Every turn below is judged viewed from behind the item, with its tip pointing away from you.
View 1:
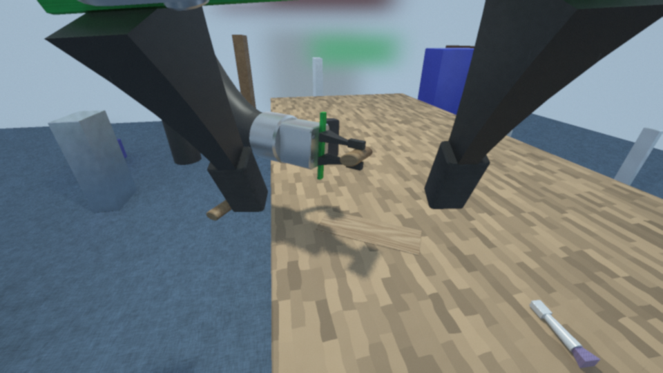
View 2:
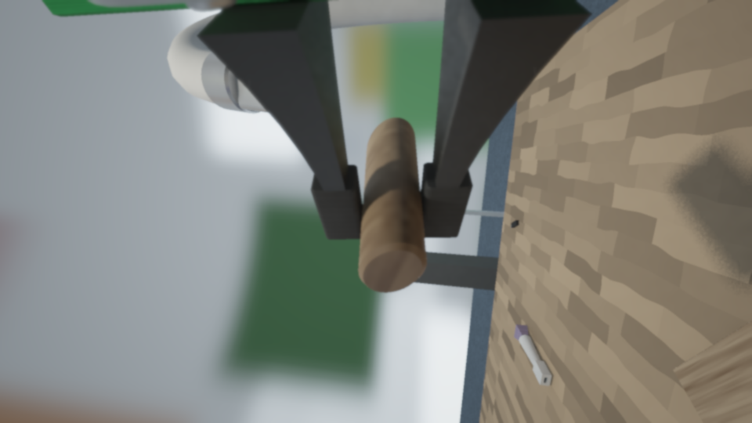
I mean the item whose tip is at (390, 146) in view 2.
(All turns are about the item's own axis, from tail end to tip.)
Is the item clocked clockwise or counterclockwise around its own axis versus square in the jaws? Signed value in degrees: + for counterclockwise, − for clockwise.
-13

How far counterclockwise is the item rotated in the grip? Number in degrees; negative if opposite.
-13
